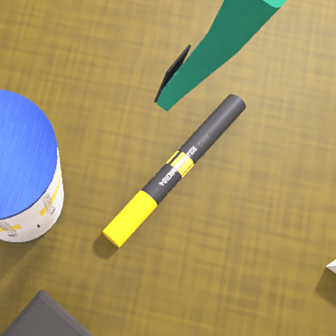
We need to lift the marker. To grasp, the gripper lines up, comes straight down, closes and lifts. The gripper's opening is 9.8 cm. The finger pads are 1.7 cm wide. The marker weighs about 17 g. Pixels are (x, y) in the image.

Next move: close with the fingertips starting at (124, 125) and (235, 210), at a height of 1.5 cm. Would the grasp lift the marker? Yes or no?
No
